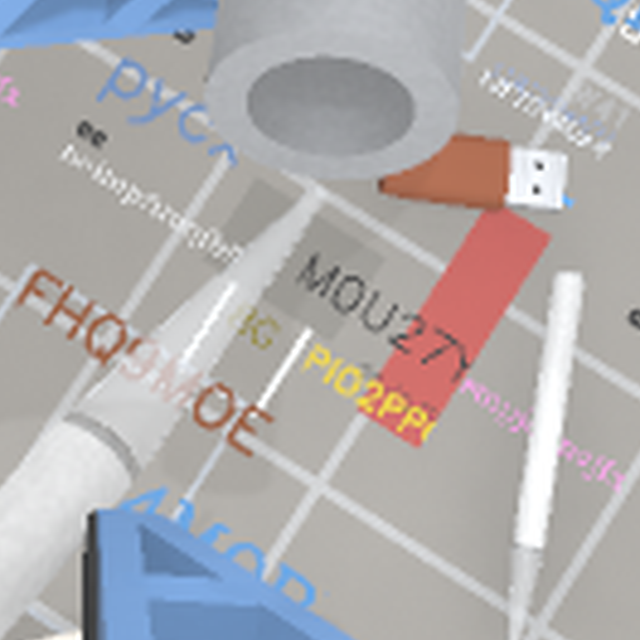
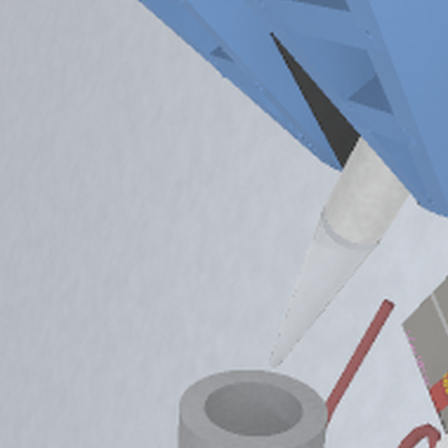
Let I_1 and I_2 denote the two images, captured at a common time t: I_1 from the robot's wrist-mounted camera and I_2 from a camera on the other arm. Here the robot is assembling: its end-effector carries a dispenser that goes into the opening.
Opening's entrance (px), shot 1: (330, 108)
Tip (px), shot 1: (319, 193)
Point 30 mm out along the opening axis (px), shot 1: (286, 498)
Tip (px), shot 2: (273, 363)
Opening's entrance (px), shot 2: (253, 408)
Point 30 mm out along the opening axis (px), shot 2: (270, 156)
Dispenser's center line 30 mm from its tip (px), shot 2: (373, 186)
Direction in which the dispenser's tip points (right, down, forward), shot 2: [-0.28, 0.47, 0.83]
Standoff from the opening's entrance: 5.5 mm
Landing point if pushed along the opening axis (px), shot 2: (270, 403)
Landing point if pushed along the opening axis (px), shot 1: (326, 128)
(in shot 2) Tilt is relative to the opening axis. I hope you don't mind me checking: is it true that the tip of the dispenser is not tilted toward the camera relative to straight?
Yes
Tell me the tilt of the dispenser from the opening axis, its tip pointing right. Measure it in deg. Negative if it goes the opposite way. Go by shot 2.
-14
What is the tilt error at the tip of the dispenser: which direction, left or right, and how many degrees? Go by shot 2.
Left, 14°
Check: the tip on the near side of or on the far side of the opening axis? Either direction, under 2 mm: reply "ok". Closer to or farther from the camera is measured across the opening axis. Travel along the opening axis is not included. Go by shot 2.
ok
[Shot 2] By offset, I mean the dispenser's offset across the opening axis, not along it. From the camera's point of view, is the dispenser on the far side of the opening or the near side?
The far side
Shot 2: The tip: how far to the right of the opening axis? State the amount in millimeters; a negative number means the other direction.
2.0
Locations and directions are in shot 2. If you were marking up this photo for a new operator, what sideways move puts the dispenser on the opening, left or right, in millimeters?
Left, 2.0 mm
